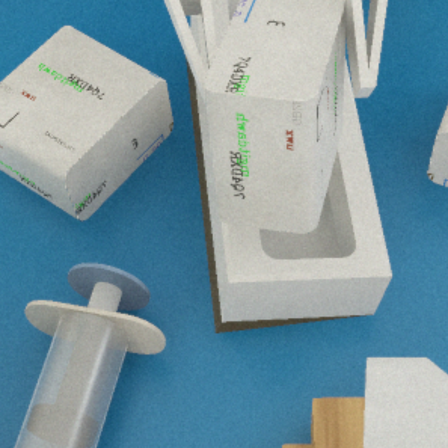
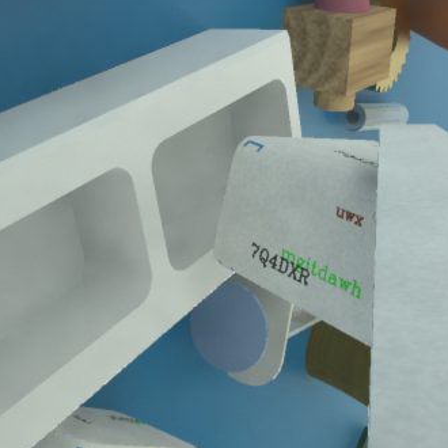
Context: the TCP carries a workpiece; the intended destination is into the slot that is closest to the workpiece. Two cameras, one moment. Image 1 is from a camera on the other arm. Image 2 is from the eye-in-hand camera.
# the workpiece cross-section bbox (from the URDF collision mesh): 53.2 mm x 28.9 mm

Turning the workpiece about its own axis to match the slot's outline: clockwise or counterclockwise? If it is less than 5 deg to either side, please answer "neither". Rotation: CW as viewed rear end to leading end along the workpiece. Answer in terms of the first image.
counterclockwise
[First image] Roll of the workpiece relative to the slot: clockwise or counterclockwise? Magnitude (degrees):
clockwise, 20 deg
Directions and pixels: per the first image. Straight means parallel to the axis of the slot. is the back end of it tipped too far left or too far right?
left
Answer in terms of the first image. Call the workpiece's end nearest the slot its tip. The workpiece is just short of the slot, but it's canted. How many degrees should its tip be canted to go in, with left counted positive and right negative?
+12°
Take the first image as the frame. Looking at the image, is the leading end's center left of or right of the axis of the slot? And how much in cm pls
left, 0.60 cm
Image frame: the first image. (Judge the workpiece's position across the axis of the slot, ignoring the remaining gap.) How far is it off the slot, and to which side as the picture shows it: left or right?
6.0 mm to the left
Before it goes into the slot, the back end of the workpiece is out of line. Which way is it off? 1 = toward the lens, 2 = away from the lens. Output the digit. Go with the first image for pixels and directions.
2
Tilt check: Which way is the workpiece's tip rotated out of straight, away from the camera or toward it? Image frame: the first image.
The tip is rotated 11° toward the camera.
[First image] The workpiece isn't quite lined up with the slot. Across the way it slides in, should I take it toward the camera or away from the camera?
away
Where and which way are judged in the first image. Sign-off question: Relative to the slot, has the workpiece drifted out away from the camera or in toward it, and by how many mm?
In toward the camera, 7.4 mm
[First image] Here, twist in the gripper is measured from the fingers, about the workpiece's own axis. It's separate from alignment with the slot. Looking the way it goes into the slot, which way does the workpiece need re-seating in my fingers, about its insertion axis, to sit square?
Counterclockwise
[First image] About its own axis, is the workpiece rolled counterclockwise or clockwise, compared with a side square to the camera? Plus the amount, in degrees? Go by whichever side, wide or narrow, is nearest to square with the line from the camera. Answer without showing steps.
clockwise, 13 deg
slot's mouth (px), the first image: [299, 186]
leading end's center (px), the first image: [283, 169]
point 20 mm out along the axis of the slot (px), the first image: [309, 146]
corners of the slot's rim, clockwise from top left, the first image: [243, 120], [332, 120], [358, 257], [263, 260]
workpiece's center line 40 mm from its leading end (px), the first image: [279, 50]
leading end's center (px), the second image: [303, 197]
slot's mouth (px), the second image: [233, 167]
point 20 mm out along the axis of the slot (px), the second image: [307, 175]
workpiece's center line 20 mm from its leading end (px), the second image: [371, 226]
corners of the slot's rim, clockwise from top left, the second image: [147, 149], [284, 73], [297, 181], [172, 280]
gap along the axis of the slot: 1.53 cm
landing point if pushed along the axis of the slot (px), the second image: [249, 190]
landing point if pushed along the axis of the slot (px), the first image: [276, 200]
